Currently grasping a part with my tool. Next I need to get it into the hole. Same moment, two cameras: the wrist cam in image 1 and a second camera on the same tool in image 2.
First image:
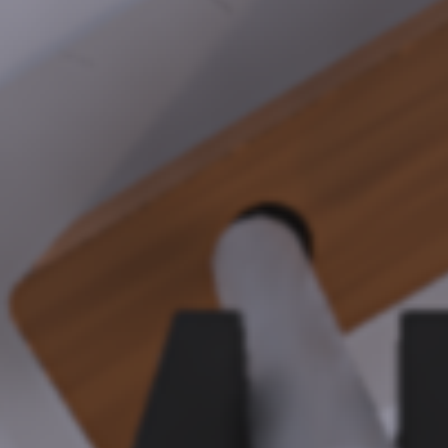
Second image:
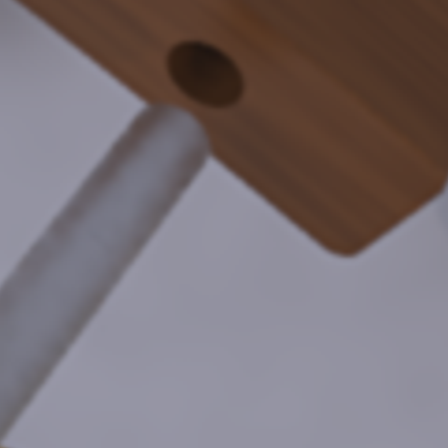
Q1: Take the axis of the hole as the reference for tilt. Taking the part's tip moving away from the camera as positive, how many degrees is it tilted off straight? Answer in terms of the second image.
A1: 5°
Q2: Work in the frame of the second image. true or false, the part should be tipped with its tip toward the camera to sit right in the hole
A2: true
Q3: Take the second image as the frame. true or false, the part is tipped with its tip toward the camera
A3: false
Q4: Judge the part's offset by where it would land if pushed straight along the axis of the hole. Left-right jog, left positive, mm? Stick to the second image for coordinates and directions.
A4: 0.8 mm
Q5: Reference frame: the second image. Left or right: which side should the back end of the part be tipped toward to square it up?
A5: Right
